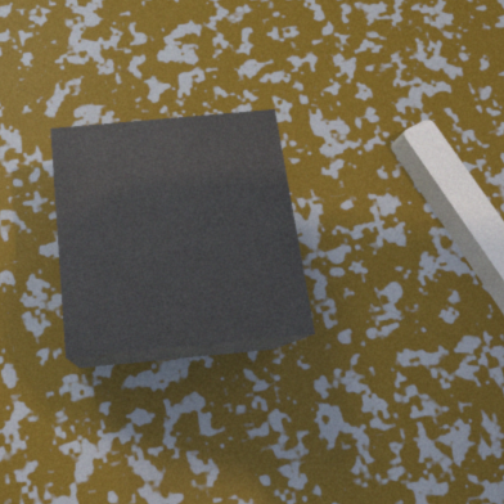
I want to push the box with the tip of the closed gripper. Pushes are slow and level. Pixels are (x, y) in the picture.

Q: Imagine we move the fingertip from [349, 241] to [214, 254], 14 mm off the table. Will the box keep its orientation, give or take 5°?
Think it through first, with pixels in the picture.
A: In the picture, it goes mostly left.
The center of mass is at [170, 247]. Projected to the push's height, it's at [167, 257].
The push's line passes through the center of mass.
Pushing left, through the center of mass, slides it with almost no turn.
Answer: Yes
